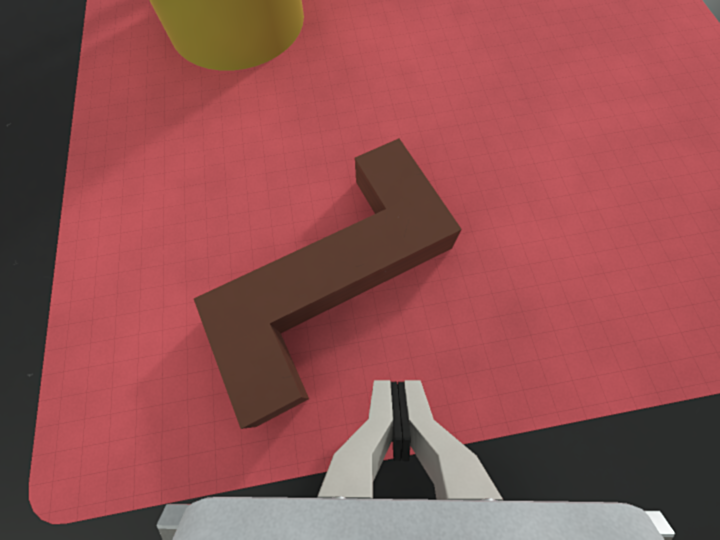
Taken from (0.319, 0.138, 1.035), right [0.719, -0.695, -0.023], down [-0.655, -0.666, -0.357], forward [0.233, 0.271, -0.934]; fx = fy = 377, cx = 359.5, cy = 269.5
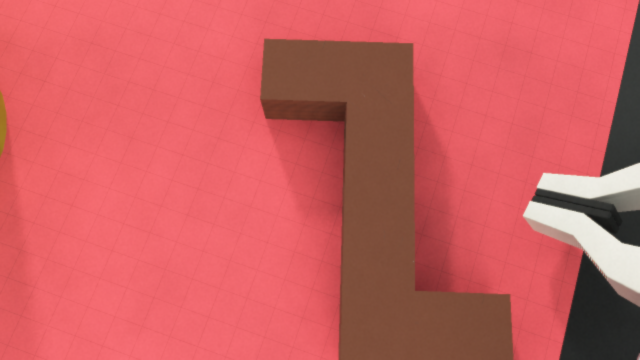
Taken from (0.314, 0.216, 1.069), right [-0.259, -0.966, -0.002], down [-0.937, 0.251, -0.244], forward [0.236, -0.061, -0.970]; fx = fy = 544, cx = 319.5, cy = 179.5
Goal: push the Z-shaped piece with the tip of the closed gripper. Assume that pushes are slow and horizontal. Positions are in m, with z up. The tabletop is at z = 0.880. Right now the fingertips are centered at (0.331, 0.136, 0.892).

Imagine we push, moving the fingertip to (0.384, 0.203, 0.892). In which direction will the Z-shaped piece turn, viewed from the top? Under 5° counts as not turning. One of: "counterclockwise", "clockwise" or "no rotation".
counterclockwise
